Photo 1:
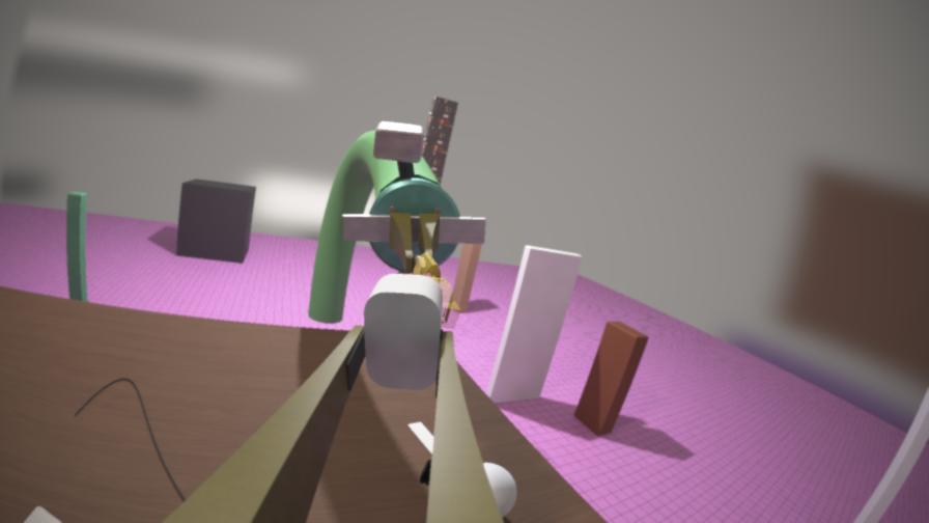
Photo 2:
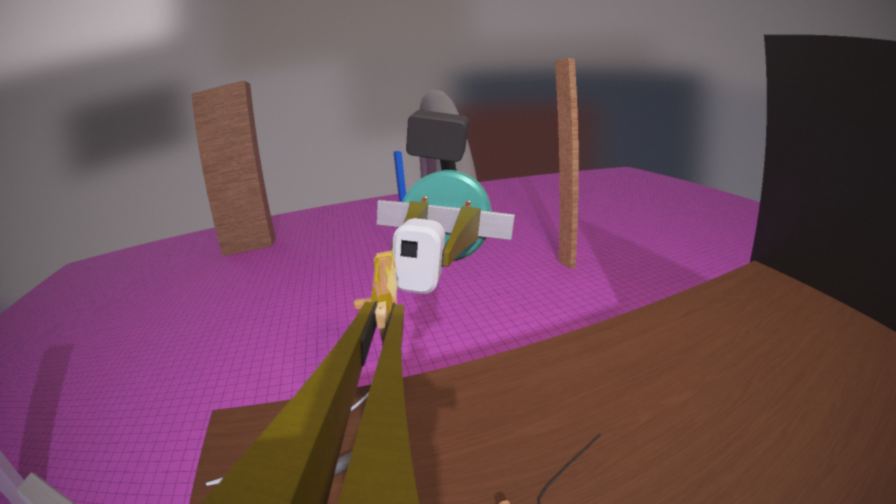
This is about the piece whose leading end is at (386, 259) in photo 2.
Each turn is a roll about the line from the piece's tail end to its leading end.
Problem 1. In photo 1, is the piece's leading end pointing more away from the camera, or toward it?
Toward
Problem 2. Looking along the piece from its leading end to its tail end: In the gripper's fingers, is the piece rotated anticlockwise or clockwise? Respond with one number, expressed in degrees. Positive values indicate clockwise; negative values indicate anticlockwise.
+12
